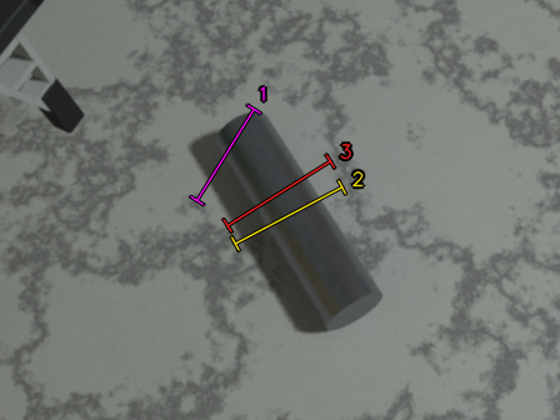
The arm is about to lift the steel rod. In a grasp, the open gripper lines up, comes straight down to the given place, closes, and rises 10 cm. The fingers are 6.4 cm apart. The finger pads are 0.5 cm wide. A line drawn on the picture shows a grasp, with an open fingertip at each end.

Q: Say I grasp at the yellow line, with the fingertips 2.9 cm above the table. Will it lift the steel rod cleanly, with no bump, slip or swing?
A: No
